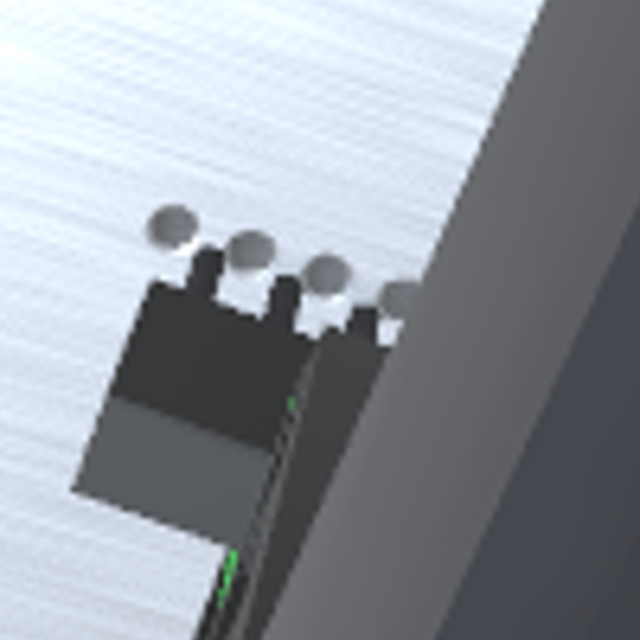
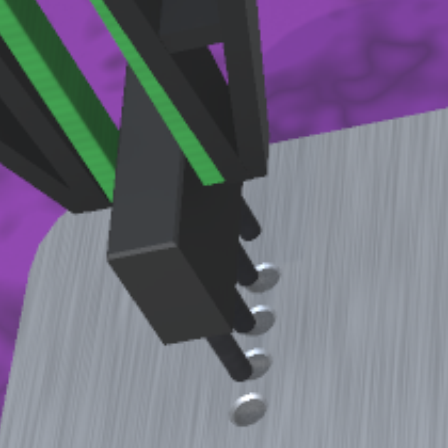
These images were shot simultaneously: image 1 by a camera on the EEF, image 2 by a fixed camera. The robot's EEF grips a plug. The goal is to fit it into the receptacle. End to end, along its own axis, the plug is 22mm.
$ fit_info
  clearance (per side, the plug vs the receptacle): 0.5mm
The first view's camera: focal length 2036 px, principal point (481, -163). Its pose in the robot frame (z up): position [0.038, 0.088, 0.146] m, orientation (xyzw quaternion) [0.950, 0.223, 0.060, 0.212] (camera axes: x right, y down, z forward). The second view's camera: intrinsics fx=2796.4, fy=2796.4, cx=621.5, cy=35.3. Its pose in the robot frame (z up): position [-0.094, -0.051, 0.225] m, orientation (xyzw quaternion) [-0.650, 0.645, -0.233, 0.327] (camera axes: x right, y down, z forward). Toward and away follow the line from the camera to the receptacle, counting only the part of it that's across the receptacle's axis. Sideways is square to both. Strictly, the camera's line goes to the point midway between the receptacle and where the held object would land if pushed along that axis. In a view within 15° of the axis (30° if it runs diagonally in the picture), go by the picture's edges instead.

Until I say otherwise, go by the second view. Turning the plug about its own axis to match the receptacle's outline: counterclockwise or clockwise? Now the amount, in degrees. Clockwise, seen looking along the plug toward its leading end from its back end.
0°
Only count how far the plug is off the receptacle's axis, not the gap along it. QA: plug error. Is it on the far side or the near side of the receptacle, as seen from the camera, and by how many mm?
Far side, 2.2 mm
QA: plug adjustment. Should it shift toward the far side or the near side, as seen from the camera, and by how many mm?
Near side, 2.2 mm
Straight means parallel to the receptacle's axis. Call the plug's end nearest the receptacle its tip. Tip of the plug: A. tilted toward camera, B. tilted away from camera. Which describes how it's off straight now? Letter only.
B
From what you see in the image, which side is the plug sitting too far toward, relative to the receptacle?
The right
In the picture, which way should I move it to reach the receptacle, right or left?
left
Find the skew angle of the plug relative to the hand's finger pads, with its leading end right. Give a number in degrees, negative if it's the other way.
0
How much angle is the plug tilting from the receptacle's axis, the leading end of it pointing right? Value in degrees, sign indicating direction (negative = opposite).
2
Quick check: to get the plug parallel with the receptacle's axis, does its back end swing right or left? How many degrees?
Right, 2°
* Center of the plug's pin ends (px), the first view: (325, 302)
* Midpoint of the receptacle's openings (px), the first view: (289, 266)
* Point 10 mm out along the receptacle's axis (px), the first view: (286, 353)
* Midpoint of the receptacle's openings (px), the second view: (255, 342)
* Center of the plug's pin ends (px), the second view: (246, 300)
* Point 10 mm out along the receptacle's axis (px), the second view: (215, 269)
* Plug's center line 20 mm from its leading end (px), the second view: (161, 164)
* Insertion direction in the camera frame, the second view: [0.26, 0.70, 0.66]
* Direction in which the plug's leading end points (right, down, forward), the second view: [0.26, 0.63, 0.73]
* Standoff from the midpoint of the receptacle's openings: 2.9 mm
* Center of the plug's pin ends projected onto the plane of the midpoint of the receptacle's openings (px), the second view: (258, 321)
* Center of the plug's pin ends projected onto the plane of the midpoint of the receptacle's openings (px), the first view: (325, 278)
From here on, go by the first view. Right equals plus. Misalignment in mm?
2.3 mm
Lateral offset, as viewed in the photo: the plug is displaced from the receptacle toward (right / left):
Right
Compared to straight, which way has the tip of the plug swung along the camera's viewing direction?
Away from the camera
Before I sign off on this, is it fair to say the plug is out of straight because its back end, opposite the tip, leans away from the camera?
No
